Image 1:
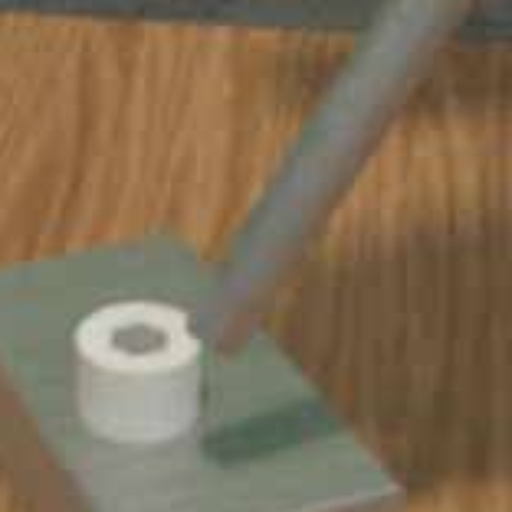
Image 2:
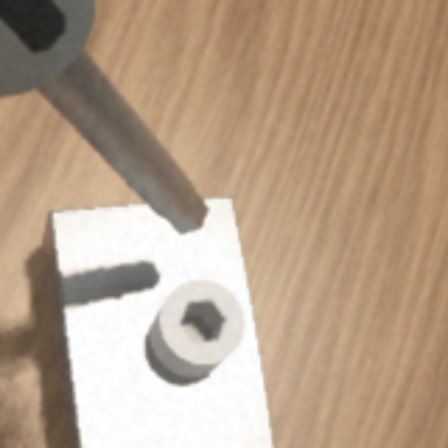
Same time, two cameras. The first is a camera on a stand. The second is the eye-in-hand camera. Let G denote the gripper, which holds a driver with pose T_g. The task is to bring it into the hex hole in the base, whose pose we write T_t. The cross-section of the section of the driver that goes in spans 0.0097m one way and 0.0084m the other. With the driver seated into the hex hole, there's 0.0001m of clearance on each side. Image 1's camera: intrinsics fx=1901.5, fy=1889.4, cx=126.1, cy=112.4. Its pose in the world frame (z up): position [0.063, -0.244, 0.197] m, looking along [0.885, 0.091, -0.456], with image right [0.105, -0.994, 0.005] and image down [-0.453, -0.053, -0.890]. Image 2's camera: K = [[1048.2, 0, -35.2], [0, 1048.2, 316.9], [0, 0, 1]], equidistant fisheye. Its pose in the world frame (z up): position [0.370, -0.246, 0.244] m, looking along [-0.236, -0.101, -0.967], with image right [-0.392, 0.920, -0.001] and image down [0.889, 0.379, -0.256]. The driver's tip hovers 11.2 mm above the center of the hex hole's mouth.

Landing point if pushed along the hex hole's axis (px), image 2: (178, 234)
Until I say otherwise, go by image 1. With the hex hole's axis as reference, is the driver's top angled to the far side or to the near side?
Far side
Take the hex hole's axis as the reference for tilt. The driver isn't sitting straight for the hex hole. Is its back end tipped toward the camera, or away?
Away
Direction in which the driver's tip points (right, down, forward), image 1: [-0.49, 0.82, 0.31]
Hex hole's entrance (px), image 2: (203, 321)
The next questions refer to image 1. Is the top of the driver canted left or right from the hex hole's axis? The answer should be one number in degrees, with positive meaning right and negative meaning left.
29
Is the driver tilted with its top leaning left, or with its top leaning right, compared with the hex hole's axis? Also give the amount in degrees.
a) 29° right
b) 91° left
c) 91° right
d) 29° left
a
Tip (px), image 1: (210, 339)
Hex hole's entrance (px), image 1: (139, 337)
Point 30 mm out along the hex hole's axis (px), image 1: (140, 163)
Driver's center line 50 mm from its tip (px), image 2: (94, 106)
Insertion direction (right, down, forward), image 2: [0.00, 0.26, 0.97]
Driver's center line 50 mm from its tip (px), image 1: (400, 45)
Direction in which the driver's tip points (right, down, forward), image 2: [0.49, 0.27, 0.83]
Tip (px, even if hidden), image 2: (188, 215)
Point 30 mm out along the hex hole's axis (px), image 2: (238, 279)
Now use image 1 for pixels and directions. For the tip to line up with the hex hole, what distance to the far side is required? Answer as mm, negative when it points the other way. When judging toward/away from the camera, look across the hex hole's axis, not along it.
16.7
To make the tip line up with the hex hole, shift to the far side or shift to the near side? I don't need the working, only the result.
Far side
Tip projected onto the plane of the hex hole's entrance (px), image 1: (208, 404)
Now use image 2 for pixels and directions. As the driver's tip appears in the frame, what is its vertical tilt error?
Tip tilted down
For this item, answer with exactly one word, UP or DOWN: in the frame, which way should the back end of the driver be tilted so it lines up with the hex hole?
DOWN
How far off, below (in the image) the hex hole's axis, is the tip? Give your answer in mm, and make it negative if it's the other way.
-19.2
